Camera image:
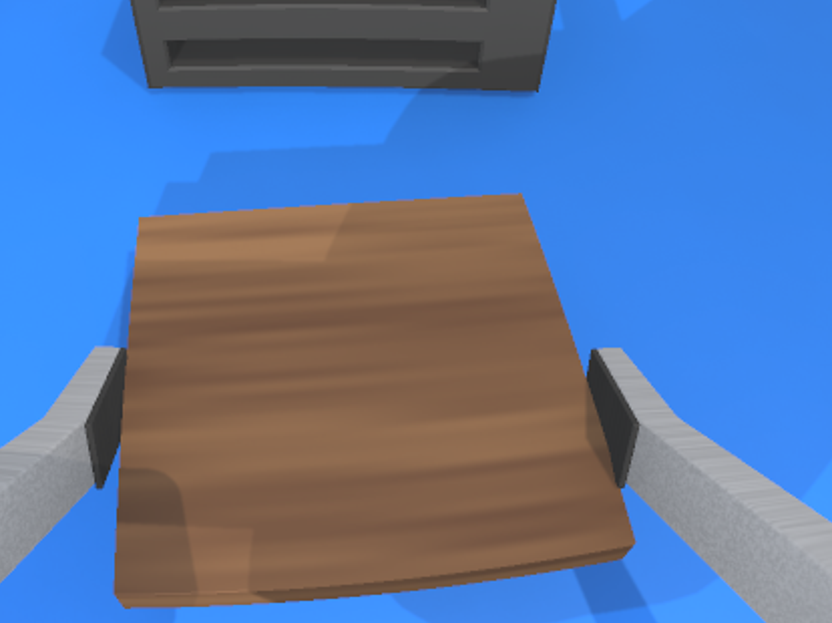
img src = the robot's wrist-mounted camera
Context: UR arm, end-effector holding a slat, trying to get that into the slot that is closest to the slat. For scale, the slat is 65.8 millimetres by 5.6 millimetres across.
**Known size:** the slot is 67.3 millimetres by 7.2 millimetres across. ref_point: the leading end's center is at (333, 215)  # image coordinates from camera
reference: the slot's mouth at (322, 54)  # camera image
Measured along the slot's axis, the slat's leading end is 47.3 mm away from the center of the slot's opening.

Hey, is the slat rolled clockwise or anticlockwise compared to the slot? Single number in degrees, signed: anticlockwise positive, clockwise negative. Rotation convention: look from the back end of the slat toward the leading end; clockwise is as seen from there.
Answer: -1
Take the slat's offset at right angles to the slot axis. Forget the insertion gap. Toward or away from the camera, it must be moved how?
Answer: Away from the camera
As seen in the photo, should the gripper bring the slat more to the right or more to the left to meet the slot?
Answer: It should bring it more to the left.
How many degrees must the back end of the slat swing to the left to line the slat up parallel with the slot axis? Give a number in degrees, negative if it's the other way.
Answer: 7
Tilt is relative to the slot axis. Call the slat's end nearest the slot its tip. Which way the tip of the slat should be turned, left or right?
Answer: It should be turned to the right.
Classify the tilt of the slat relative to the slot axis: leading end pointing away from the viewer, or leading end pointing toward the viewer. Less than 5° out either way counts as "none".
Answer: none
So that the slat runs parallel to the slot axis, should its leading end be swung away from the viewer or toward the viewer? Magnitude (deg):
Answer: 4° toward
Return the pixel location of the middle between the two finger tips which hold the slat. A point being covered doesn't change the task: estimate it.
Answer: (360, 382)
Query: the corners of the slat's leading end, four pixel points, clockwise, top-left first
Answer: (139, 216), (521, 192), (516, 215), (144, 239)
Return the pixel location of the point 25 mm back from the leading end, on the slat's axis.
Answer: (349, 333)
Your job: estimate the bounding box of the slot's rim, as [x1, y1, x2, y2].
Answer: [165, 42, 481, 70]
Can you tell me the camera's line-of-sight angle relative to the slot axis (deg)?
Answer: 37
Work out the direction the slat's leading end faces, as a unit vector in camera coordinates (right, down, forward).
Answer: [-0.08, -0.73, 0.68]
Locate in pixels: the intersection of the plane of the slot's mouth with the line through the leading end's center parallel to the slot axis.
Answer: (338, 48)
